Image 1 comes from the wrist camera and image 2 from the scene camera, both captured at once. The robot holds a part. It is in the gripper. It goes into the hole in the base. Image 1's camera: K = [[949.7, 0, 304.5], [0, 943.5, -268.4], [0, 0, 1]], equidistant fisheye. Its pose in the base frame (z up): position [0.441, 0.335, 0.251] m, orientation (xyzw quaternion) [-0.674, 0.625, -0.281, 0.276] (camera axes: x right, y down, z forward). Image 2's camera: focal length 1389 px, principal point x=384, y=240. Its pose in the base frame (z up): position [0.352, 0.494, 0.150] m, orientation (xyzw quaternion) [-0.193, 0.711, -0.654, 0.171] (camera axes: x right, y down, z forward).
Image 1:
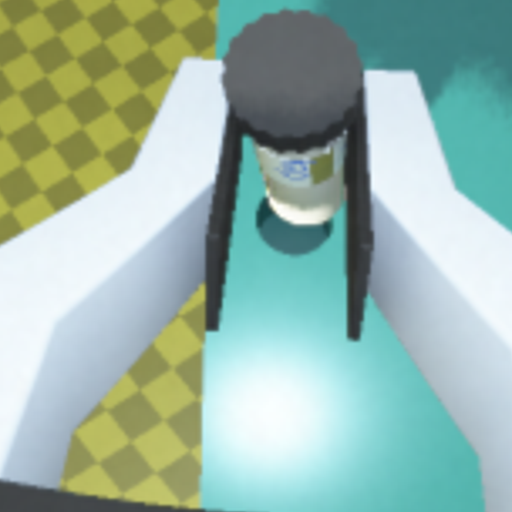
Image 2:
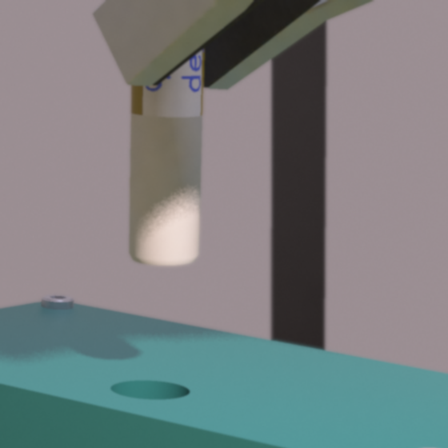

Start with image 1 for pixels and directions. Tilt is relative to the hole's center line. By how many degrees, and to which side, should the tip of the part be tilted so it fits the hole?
4° to the left
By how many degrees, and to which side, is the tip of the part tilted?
4° to the right
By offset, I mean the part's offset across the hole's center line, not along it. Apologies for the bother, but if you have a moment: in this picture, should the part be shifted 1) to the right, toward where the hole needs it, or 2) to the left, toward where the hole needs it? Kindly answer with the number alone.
2
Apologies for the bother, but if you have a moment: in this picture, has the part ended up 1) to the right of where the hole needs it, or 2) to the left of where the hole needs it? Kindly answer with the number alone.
1
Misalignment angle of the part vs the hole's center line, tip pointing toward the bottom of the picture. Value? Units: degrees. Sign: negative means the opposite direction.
1
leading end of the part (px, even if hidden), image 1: x=307, y=189
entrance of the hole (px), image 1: x=294, y=218
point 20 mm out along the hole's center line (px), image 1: x=298, y=188
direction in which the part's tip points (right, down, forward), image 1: [0.03, 0.67, 0.74]
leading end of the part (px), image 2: x=164, y=259
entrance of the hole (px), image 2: x=150, y=389
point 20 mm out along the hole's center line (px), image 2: x=159, y=256
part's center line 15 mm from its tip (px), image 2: x=165, y=158
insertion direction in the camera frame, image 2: [-0.09, 0.99, 0.12]
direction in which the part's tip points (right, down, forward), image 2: [-0.05, 0.98, 0.18]
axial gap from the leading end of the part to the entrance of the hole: 19.6 mm
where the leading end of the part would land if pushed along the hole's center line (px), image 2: x=155, y=388
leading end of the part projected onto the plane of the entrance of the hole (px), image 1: x=302, y=219
